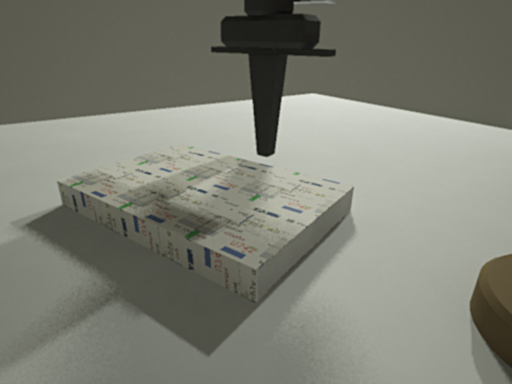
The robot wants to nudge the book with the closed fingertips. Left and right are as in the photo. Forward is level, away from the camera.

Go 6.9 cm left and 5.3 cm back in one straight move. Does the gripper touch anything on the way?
Yes.
